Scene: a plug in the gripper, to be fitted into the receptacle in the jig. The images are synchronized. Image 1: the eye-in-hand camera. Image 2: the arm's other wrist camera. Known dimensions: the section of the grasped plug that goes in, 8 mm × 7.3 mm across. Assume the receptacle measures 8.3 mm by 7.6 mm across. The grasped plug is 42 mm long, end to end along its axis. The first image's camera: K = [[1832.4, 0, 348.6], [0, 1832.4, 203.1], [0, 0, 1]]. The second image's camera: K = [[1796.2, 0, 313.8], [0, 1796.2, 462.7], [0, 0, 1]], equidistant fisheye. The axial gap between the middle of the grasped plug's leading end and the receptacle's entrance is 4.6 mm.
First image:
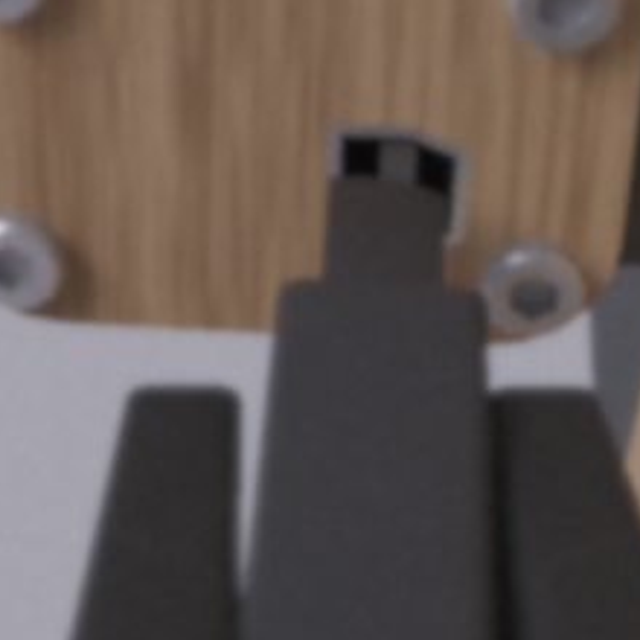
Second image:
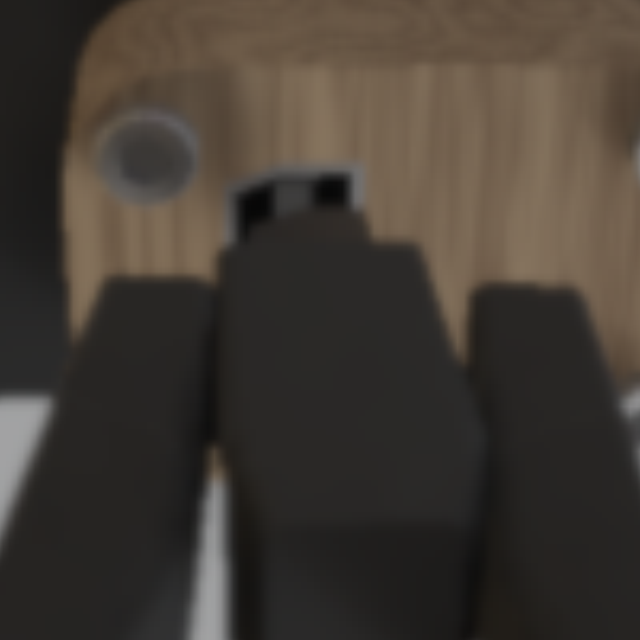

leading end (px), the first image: (385, 226)
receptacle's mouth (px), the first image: (396, 192)
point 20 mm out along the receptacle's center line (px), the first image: (390, 372)
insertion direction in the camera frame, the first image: [0.04, -0.51, 0.86]
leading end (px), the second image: (306, 267)
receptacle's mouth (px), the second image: (293, 231)
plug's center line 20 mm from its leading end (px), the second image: (328, 398)
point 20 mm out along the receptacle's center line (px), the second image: (311, 397)
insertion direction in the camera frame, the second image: [-0.06, -0.58, 0.81]
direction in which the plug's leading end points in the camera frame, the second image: [-0.06, -0.45, 0.89]
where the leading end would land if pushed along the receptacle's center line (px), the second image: (302, 233)
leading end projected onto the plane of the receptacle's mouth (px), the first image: (386, 189)
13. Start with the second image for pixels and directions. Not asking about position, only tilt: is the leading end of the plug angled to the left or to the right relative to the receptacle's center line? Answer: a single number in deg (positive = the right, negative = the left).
-1
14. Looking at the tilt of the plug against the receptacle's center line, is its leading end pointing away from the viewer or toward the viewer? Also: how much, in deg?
8 degrees away
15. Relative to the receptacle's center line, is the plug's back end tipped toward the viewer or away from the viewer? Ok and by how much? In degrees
8 degrees toward
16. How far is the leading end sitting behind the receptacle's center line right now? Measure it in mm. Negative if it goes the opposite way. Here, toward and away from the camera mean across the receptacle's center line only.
0.3
